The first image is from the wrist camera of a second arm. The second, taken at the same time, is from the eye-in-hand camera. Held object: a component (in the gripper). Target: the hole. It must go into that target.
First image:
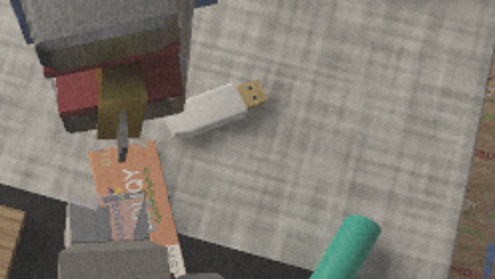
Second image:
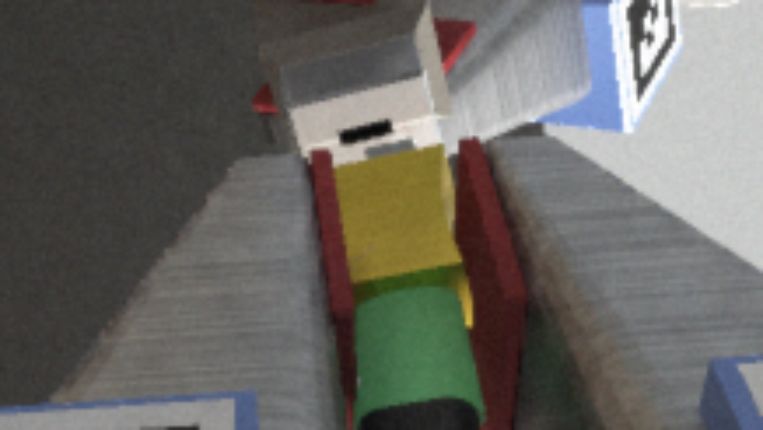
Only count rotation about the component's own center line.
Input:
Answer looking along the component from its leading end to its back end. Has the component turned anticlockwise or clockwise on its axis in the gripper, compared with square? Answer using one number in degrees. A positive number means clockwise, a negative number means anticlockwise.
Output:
12

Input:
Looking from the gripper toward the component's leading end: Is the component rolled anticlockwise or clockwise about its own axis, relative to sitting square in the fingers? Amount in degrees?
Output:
Anticlockwise, 12°

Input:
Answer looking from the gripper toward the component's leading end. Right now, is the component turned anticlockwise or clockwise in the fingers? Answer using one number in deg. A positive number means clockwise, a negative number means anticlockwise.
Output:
-12
